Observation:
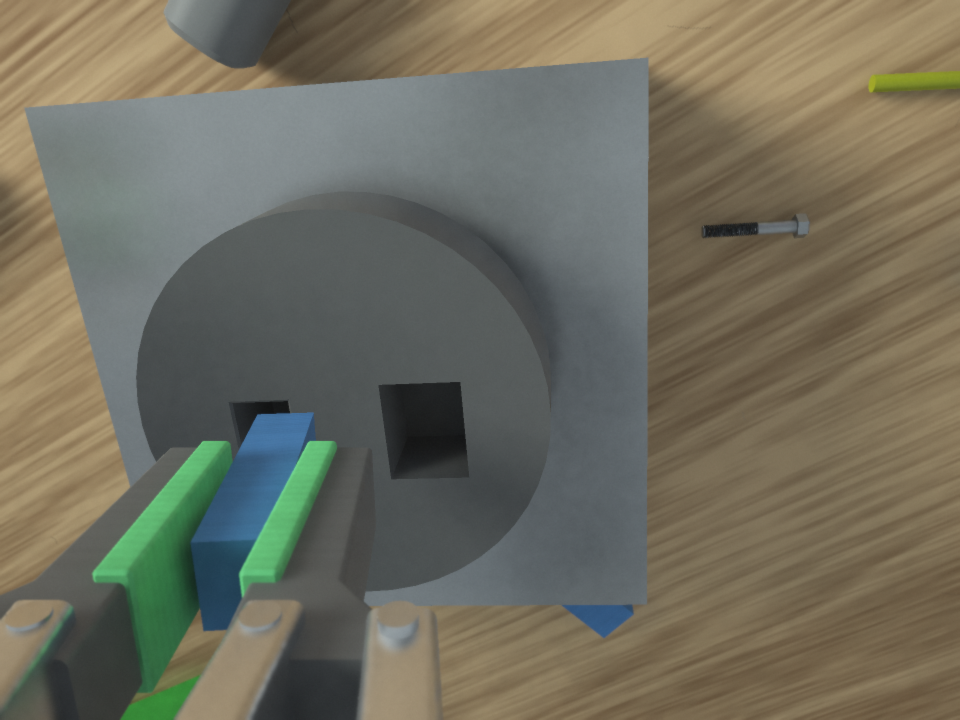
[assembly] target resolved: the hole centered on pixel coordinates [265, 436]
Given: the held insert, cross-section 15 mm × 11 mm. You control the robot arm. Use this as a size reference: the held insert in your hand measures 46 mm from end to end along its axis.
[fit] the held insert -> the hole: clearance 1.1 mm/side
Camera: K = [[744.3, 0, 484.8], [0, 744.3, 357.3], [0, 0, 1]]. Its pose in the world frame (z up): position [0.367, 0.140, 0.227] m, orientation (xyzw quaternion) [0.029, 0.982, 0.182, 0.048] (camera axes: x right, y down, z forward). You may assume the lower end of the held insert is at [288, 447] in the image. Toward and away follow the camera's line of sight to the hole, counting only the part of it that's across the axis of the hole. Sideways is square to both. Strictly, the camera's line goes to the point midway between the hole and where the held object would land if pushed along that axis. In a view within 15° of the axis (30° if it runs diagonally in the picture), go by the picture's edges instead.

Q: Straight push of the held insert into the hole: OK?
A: Not yet. Swing the held insert's back end 6° left and 8° away from the camera, pivoting on its tip. Roll it 4° counterclockwise, as seen from its back end. Move the held insert 5.3 mm left and 13.6 mm away from the camera. Then push it straight in.
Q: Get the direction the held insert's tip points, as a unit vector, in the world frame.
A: [0.17, 0.03, -0.98]
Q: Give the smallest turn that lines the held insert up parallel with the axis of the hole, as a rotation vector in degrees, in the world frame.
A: [-2, 10, 0]
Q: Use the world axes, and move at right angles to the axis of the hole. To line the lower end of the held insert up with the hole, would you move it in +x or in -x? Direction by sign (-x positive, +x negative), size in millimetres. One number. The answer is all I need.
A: -13.0
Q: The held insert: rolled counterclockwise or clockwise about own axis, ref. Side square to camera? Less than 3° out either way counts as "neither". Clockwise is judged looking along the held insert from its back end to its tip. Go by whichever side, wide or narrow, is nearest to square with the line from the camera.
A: counterclockwise
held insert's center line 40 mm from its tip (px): [245, 560]
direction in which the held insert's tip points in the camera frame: [-0.09, -0.32, 0.94]
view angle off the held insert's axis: 27°
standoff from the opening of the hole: 18.6 mm
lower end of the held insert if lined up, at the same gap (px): [234, 477]
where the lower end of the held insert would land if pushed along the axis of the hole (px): [315, 408]
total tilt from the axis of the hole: 10°
